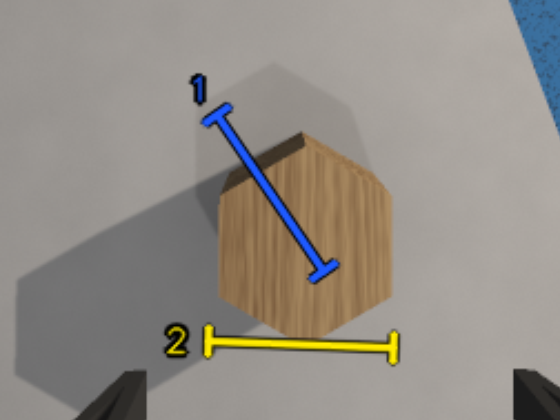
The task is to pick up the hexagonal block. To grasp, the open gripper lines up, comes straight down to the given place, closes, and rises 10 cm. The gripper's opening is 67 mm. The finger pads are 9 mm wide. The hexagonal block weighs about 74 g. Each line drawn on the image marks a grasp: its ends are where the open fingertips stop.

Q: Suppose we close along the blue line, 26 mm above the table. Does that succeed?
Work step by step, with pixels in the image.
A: Open fingertips: (217, 114) and (323, 271)
Way in: a finger hits the hexagonal block at (323, 306).
Answer: No.
